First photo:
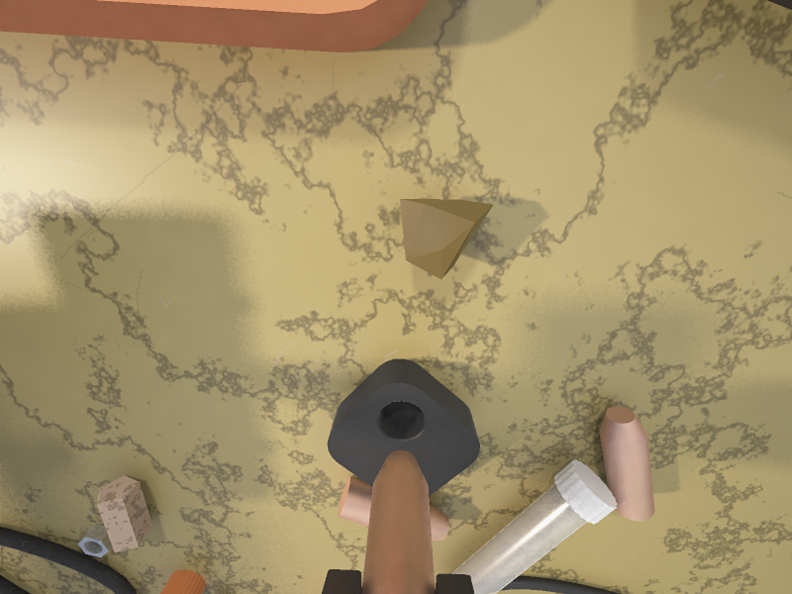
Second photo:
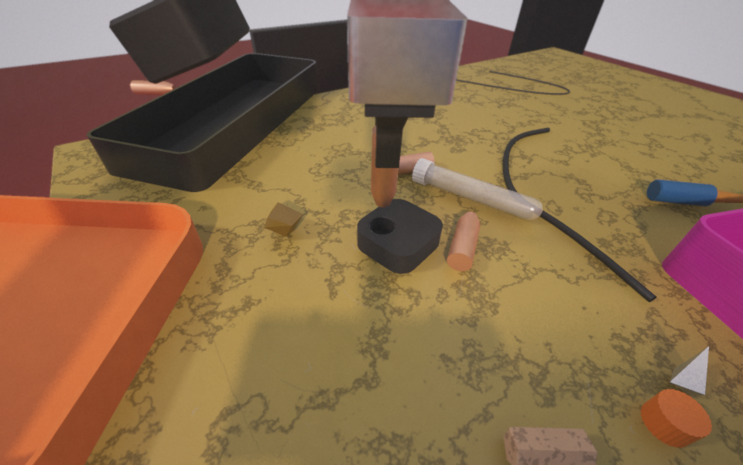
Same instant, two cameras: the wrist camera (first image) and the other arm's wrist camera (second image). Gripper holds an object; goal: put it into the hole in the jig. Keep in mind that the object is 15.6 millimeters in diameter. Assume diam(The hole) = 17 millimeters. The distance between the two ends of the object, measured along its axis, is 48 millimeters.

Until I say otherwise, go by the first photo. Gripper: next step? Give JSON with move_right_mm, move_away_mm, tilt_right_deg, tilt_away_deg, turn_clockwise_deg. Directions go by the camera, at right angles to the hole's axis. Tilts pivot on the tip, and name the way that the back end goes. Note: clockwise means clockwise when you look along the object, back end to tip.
{"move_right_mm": -0.1, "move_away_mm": 0.5, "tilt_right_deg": 0, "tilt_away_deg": 0, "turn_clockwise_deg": 0}
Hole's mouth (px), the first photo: (401, 421)
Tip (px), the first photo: (401, 461)
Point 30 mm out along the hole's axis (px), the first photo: (400, 497)
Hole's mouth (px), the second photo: (382, 225)
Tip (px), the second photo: (382, 202)
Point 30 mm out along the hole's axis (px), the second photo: (384, 187)
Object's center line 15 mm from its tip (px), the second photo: (383, 182)
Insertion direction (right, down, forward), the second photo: [-0.02, 0.74, 0.67]
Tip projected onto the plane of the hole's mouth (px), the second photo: (381, 225)
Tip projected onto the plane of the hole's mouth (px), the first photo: (401, 420)
